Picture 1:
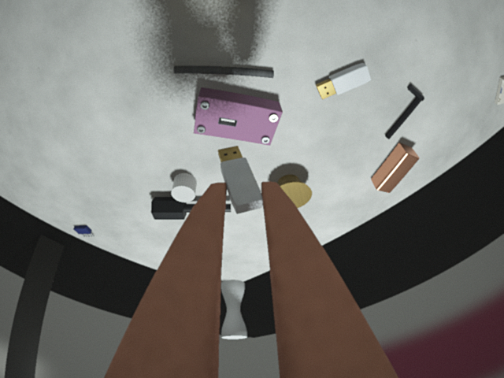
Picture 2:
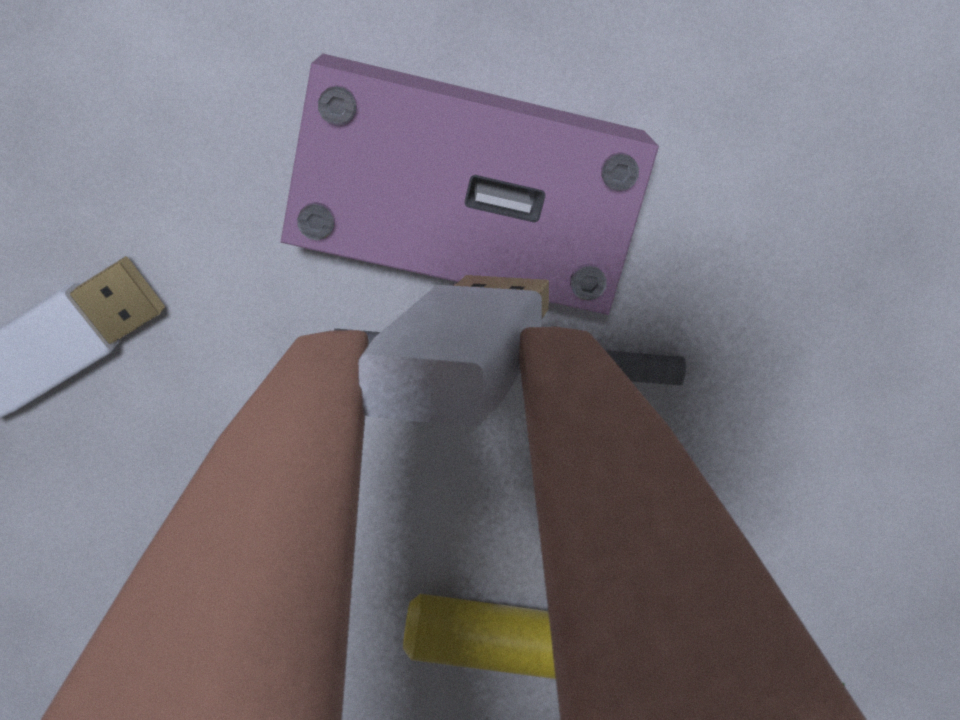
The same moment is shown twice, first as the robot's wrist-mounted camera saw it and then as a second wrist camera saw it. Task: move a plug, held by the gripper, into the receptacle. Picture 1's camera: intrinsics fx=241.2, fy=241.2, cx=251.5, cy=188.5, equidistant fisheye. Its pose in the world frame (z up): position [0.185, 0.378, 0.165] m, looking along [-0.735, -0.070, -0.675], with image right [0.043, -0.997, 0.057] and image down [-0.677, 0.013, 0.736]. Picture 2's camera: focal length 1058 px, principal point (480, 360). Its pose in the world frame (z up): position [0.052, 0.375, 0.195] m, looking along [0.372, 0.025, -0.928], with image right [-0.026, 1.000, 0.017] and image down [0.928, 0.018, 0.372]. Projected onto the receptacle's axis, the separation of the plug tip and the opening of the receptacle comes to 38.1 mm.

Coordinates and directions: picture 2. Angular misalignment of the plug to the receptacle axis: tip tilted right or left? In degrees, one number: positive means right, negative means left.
15
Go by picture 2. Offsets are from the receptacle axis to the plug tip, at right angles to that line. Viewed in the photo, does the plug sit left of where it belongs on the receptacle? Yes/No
Yes
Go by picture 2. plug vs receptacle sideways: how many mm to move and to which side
1.2 mm, right
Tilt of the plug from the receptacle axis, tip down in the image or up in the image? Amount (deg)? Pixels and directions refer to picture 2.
down, 4°
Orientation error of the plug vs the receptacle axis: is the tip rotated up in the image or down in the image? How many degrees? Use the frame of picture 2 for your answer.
down, 4°
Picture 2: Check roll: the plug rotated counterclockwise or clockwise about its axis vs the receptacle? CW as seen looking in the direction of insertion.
counterclockwise
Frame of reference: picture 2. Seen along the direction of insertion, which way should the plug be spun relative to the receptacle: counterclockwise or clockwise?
It should be spun clockwise.
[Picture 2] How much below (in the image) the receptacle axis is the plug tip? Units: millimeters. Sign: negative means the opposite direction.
4.3
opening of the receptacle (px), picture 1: (227, 122)
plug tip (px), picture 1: (228, 150)
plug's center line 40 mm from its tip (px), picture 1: (248, 204)
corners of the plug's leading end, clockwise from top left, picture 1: (217, 149), (237, 145), (238, 150), (218, 155)
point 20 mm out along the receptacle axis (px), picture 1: (227, 138)
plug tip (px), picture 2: (506, 292)
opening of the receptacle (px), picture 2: (504, 198)
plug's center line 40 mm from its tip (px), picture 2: (424, 385)
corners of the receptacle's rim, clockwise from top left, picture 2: (472, 176), (544, 192), (536, 220), (465, 204)
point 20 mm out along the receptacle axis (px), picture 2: (509, 228)
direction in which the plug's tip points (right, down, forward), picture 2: [0.24, -0.30, 0.92]
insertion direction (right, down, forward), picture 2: [-0.02, -0.37, 0.93]
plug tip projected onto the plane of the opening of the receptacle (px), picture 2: (497, 223)
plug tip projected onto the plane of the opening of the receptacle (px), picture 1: (229, 116)
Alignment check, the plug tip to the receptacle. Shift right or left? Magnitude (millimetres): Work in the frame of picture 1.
left, 0.9 mm
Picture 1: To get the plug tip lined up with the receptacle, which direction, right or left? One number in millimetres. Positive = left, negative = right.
0.9
